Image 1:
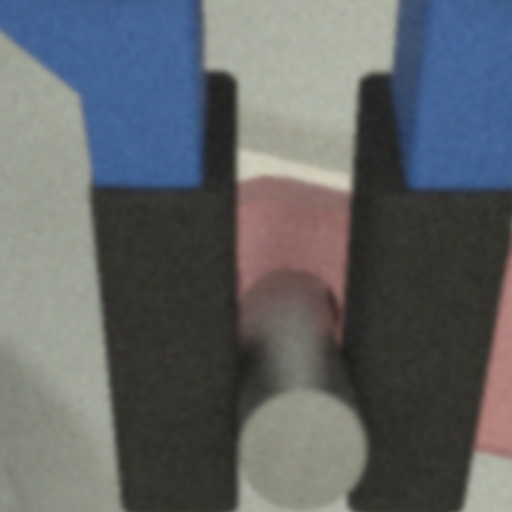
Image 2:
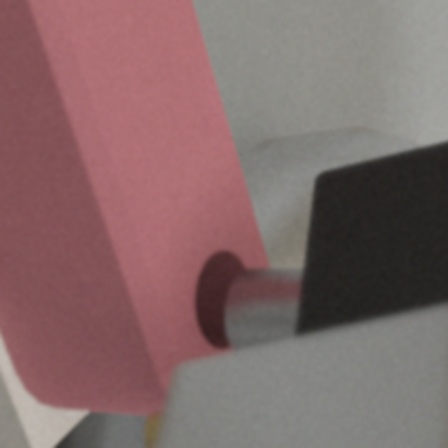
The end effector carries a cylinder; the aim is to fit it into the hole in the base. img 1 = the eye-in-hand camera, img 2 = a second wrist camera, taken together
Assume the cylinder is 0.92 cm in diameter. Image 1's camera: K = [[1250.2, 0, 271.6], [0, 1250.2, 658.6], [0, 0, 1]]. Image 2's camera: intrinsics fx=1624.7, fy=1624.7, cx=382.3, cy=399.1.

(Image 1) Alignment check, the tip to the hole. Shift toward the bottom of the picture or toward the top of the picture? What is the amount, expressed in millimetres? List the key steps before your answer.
Tip at [284, 316], hole at [293, 317]
Gap along the axis ≈ 3.3 mm
Pushed straight in, it lands at [283, 308]
Its miss has a component of 9.0 px toward the top of the picture
Scale that way ≈ 9.75 px/mm
Offset = 9.0 / 9.75 = 0.9 mm
So: 0.9 mm down
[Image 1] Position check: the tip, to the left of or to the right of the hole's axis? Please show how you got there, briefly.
Tip at [284, 316], hole at [293, 317]
Gap along the axis ≈ 3.3 mm
Pushed straight in, it lands at [283, 308]
Its miss has a component of 10.1 px to the left
Scale that way ≈ 9.65 px/mm
Offset = 10.1 / 9.65 = 1.0 mm
So: Left
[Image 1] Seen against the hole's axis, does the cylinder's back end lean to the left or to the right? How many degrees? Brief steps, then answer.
Tip at [284, 316]
30 mm back along its center line: [296, 407]
If it were straight, that would be at [295, 407]
The difference has a component of 1.4 px to the right
At about 12.48 px/mm, that's 1.4 / 12.48 = 0.1 mm
Its back end leans asin(0.1 / 30) = 0° that way
So: 0°
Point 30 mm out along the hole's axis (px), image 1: [306, 405]
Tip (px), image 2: [252, 315]
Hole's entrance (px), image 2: [223, 299]
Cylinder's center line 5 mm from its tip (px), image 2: [295, 316]
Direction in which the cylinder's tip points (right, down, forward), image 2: [-0.87, -0.05, 0.48]
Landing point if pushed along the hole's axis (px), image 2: [223, 314]
